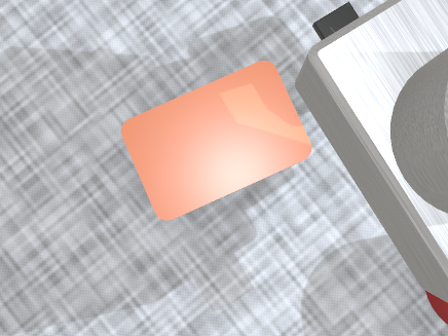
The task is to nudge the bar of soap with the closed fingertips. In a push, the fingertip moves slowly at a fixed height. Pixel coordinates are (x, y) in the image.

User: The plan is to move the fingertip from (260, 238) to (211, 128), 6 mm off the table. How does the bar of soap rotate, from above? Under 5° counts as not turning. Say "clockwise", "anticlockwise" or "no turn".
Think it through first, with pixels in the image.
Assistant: In the image, it goes mostly up.
The center of mass is at (217, 141).
The push's line passes through the center of mass.
Pushing up, through the center of mass, slides it with almost no turn.
Answer: no turn
